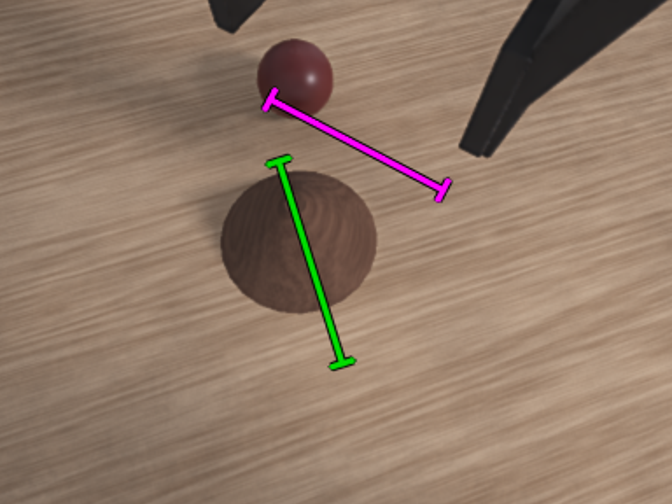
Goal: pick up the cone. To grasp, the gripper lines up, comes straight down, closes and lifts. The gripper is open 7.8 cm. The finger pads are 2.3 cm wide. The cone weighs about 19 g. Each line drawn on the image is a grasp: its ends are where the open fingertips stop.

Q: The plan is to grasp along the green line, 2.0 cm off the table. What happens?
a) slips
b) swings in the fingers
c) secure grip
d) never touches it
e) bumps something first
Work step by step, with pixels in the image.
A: Open fingertips: (278, 161) and (342, 363)
Way in: clear.
The fingers overlap it by 0.8 cm from their tips.
They meet a corner or a slope.
That's too steep for friction to hold.
Answer: a
